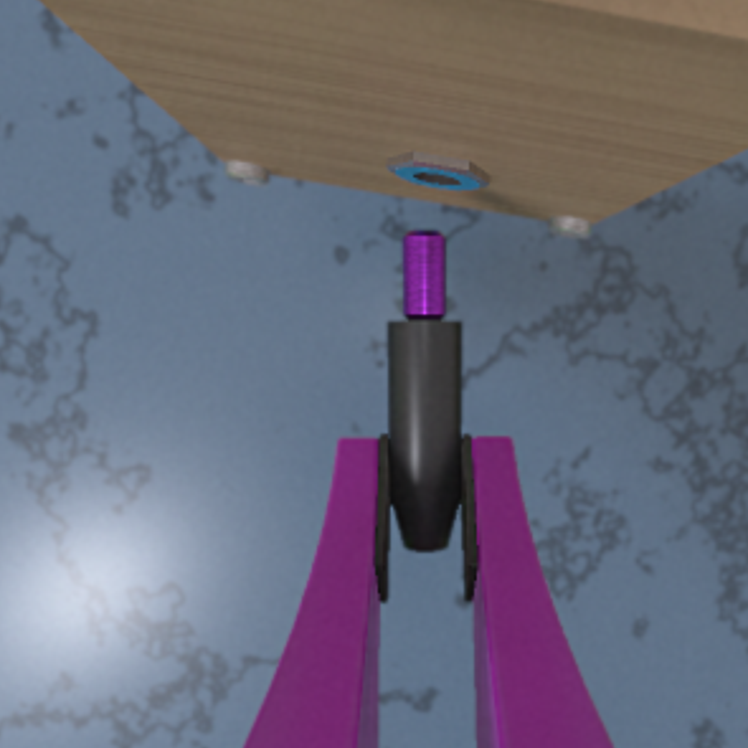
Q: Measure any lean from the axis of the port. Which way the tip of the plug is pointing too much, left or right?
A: It points too much to the left.

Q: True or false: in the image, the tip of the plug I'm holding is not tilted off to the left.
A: False

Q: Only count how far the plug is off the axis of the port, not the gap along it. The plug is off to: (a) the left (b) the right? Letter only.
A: a
